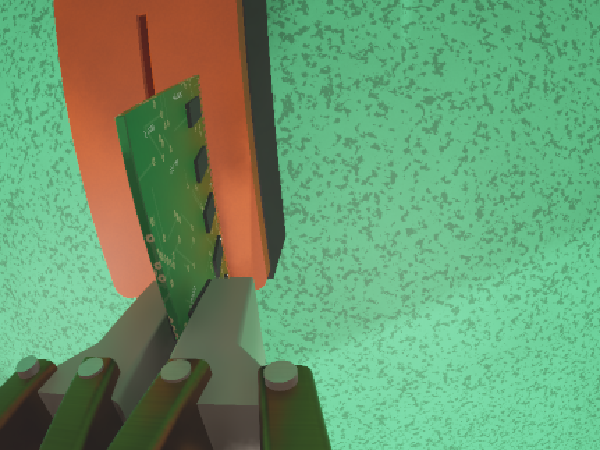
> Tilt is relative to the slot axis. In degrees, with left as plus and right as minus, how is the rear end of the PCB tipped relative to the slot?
-10°

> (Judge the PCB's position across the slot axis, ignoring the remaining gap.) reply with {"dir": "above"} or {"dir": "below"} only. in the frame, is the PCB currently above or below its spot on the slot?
{"dir": "below"}

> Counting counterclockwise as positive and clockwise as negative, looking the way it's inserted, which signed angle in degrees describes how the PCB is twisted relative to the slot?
-2°

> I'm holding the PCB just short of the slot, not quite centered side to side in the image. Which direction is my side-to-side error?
Rightward.

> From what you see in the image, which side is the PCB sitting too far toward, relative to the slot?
The right

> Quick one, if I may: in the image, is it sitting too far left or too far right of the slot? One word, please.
right

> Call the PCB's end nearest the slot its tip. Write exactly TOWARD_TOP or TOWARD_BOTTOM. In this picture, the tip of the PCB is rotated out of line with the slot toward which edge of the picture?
TOWARD_TOP
